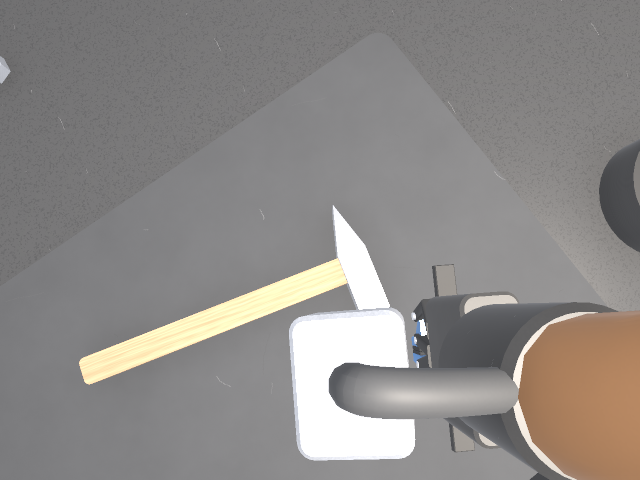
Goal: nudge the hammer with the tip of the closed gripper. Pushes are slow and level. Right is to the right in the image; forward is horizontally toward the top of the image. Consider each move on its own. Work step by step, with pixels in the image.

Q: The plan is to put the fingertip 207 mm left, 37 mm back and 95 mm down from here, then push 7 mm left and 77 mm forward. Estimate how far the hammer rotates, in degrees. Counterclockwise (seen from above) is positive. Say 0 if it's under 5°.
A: Center of mass: (338, 276)
Path: (164, 381) to (161, 292)
Looking along the push, its line passes 158 mm left of the center of mass.
Pushing on the left turns it clockwise.
Answer: -23

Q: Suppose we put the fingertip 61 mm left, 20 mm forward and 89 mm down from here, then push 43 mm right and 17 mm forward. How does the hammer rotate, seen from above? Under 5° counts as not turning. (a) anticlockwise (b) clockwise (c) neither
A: Center of mass: (338, 276)
Path: (332, 315) to (381, 295)
Looking along the push, its line passes 30 mm right of the center of mass.
Pushing on the right turns it counterclockwise.
Answer: a

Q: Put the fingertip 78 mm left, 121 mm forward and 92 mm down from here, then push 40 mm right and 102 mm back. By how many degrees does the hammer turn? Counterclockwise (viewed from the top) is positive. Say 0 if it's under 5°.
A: Center of mass: (338, 276)
Path: (313, 203) to (358, 316)
Looking along the push, its line passes 3 mm left of the center of mass.
The fingertip meets that side 74° from head-on, so it slides along it, and the force ends up left of the center of mass.
That turns it clockwise.
Answer: -19
